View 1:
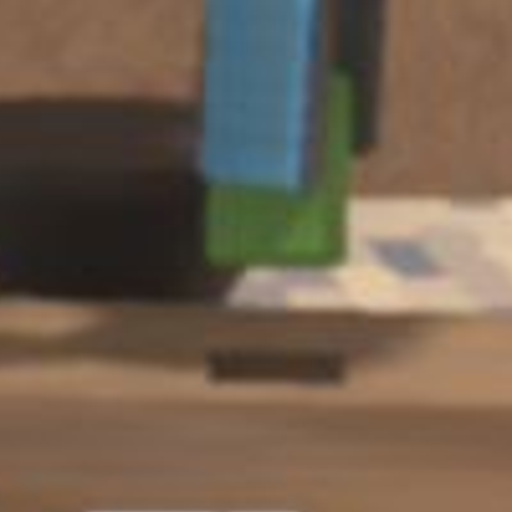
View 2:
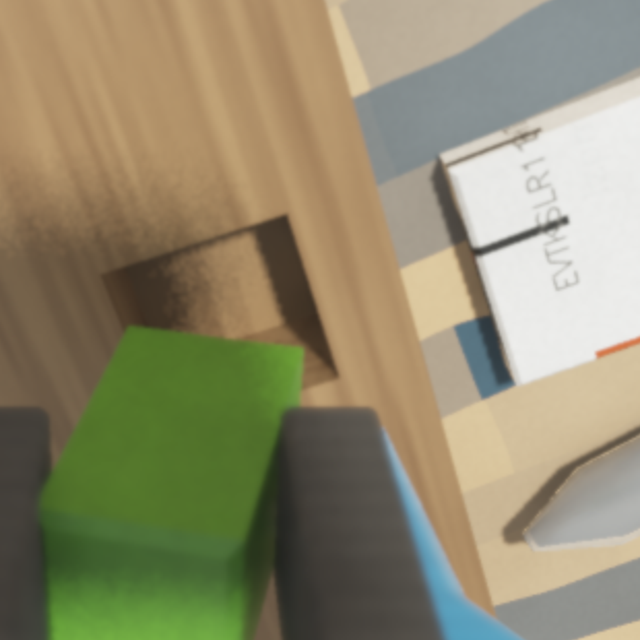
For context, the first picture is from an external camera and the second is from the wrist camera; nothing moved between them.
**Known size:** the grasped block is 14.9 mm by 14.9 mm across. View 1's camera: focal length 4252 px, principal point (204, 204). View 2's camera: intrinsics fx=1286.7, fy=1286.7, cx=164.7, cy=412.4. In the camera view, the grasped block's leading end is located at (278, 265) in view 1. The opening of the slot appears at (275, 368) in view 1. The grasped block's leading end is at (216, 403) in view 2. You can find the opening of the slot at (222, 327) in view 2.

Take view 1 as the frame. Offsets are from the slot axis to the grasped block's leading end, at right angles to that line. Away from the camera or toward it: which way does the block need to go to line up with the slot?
toward
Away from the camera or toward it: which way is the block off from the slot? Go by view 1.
away
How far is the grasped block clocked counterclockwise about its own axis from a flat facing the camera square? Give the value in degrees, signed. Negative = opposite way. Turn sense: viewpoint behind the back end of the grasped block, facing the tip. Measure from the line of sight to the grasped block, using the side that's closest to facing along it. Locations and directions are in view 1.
-17
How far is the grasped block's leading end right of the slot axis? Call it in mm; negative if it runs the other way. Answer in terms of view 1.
-0.1
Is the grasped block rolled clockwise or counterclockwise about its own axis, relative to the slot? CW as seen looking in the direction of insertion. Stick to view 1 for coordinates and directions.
clockwise
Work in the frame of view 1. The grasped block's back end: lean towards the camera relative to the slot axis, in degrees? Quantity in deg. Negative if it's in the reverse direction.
-16
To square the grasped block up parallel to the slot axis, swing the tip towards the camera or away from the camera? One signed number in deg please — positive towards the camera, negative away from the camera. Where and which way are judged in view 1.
-16
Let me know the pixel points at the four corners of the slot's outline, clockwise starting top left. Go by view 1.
(206, 351), (341, 354), (347, 386), (207, 383)
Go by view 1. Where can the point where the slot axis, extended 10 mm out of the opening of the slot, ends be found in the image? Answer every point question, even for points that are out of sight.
(278, 295)
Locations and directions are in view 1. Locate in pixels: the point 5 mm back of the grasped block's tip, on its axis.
(278, 228)
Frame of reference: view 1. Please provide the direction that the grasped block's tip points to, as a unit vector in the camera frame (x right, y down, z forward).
[-0.02, 1.00, -0.09]
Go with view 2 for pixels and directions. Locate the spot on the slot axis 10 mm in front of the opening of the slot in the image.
(228, 377)
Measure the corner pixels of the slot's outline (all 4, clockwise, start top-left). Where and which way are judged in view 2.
(99, 274), (287, 213), (340, 378), (164, 432)
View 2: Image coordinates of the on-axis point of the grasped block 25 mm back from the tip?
(141, 598)
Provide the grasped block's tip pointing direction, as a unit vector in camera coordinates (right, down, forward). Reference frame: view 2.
[0.25, -0.57, 0.78]
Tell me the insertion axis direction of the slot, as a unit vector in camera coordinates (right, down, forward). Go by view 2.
[-0.01, -0.50, 0.86]
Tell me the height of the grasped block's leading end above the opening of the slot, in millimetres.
13.8 mm
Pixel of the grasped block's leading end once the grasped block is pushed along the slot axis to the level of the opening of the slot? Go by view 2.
(209, 332)
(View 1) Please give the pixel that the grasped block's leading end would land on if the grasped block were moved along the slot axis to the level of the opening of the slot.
(275, 366)
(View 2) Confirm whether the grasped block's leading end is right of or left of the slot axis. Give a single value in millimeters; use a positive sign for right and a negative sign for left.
-1.3
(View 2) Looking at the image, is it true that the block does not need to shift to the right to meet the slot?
No
